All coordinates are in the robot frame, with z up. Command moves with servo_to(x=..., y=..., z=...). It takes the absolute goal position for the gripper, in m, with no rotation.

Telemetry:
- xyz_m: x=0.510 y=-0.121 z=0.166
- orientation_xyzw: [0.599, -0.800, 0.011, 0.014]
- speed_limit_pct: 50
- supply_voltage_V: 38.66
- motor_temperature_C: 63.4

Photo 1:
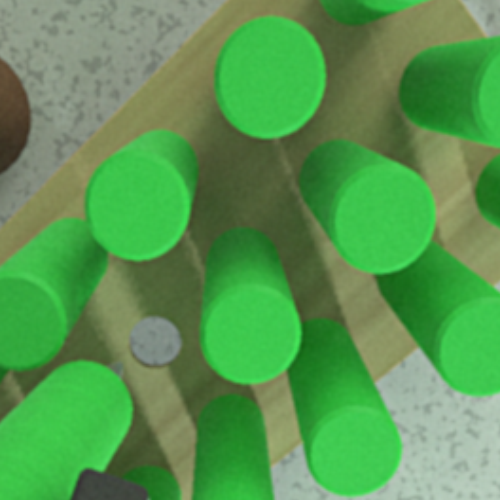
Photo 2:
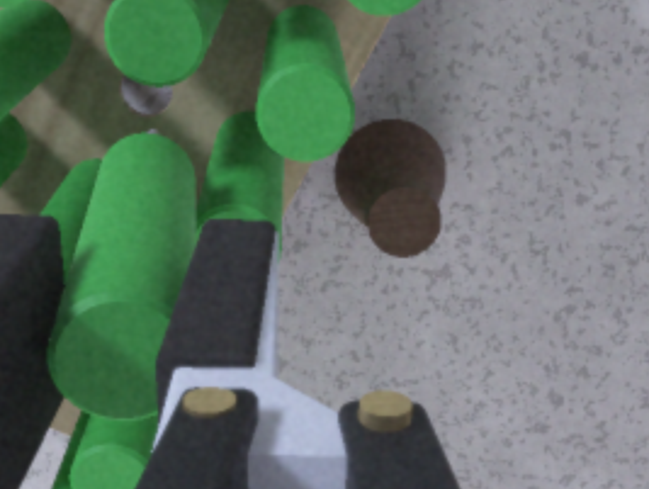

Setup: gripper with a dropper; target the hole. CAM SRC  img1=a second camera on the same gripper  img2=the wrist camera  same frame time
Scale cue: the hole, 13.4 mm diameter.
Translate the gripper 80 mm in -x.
servo_to(x=0.430, y=-0.121, z=0.166)
